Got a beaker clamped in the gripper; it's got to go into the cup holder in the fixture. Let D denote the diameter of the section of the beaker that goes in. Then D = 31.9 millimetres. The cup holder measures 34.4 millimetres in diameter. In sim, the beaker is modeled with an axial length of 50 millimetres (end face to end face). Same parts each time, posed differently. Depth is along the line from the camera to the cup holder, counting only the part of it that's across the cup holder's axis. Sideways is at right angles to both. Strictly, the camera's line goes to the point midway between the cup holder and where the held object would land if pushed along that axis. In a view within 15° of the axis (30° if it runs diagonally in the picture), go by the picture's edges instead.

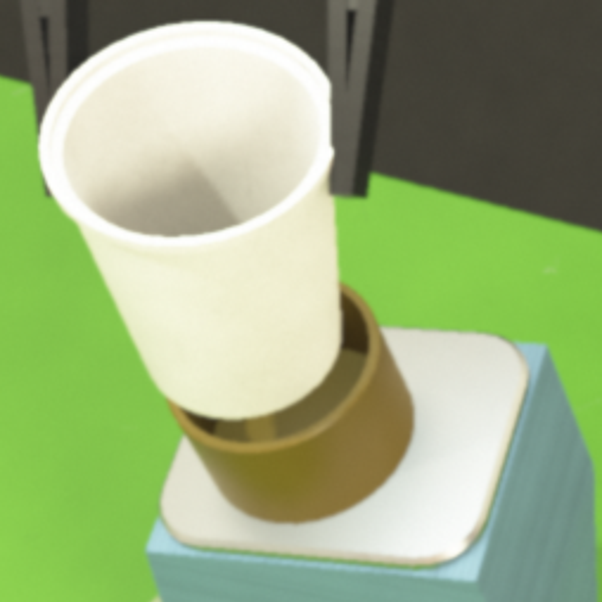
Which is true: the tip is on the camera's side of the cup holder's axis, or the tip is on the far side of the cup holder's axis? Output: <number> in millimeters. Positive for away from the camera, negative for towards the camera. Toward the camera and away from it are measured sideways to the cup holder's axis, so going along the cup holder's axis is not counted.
-4
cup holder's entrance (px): (270, 359)

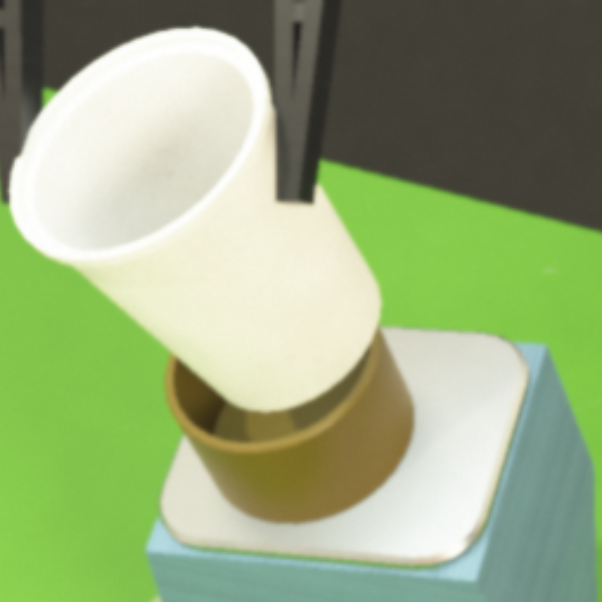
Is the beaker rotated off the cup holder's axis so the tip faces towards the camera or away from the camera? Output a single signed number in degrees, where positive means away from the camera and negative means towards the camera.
-5
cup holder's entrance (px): (270, 359)

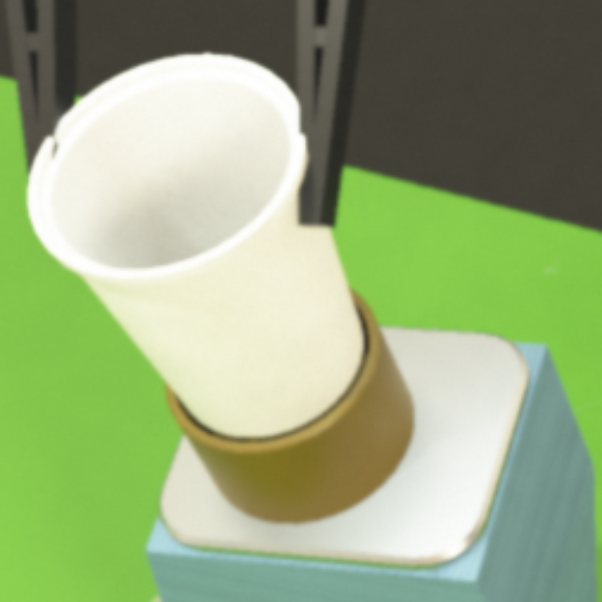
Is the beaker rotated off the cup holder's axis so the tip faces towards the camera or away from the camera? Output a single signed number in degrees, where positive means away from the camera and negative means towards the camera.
0
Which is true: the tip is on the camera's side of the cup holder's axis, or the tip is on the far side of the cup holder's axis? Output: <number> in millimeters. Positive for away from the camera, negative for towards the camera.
0
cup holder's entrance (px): (270, 359)

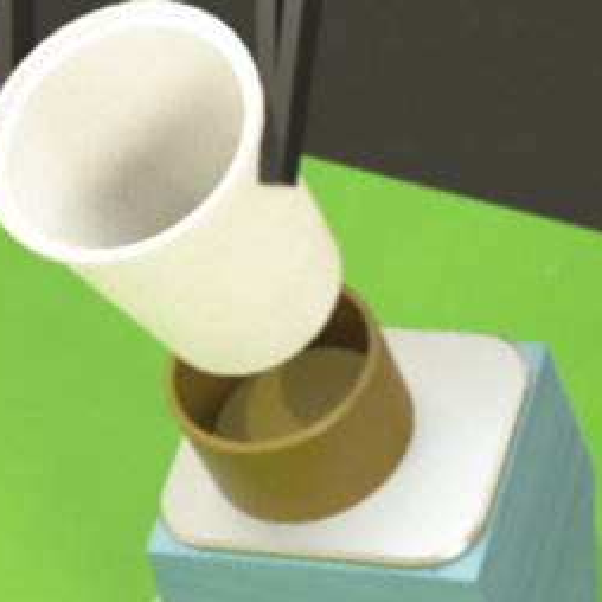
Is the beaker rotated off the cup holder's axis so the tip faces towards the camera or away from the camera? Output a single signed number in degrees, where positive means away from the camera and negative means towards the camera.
8
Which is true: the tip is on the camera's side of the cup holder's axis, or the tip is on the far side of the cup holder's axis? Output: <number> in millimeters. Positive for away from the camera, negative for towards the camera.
4
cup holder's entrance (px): (270, 359)

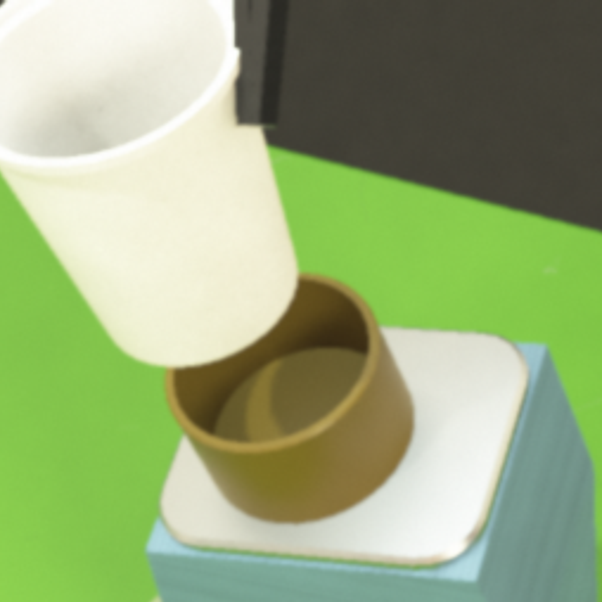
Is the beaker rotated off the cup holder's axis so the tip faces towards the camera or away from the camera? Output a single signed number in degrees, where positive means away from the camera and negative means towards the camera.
-3
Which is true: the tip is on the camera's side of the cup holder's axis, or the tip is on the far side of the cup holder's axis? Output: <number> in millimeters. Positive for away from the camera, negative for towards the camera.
-1
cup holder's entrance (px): (270, 359)

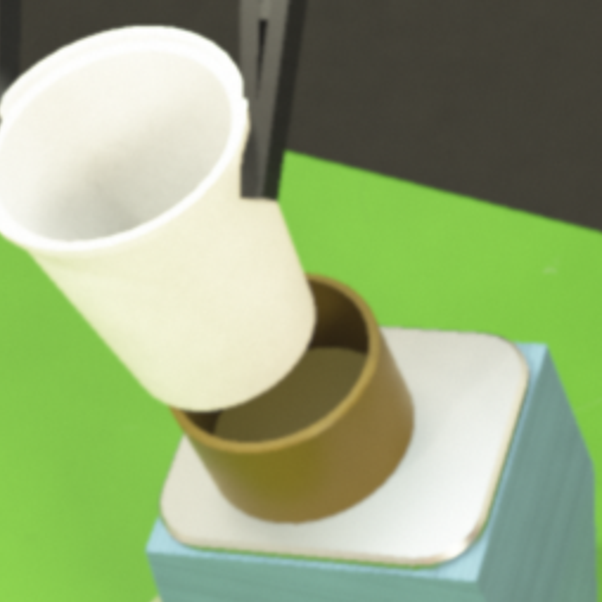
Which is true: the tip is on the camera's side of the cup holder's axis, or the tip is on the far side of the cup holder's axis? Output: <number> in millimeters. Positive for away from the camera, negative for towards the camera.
6
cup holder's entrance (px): (270, 359)

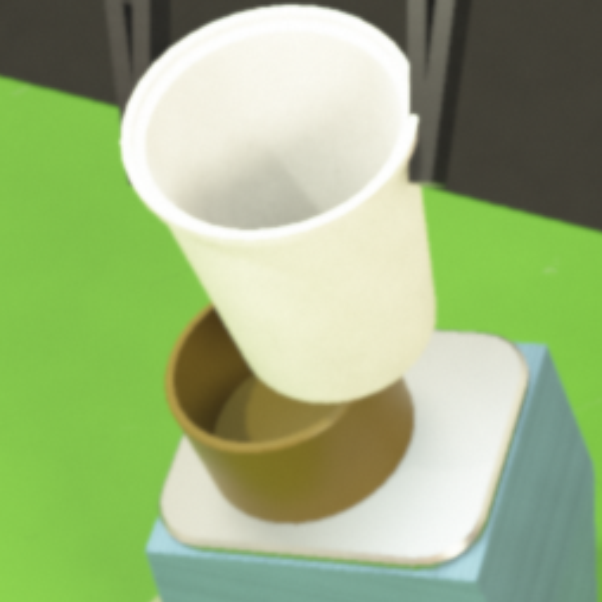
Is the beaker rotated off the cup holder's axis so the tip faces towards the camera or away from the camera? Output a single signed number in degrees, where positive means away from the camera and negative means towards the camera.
4
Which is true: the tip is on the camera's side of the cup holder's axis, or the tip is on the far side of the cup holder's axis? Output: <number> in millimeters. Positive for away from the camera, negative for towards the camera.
-10
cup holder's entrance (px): (270, 359)

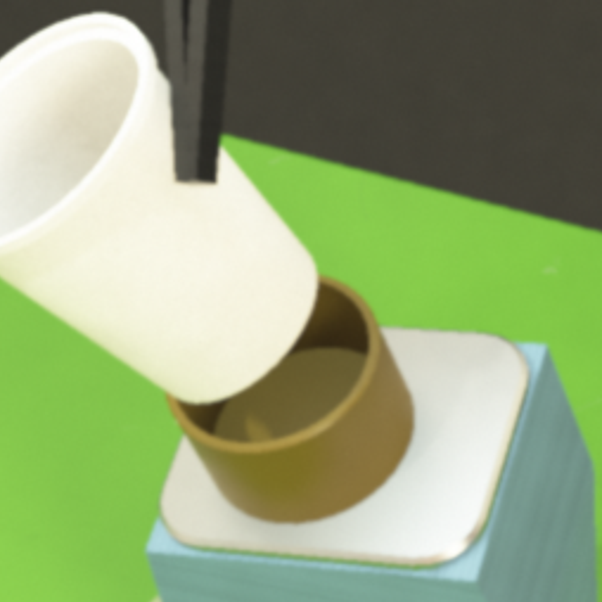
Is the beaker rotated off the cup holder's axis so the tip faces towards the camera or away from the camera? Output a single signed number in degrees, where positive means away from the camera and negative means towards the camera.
-11
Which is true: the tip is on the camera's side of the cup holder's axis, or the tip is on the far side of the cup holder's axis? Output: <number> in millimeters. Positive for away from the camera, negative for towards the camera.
-2
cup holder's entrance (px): (270, 359)
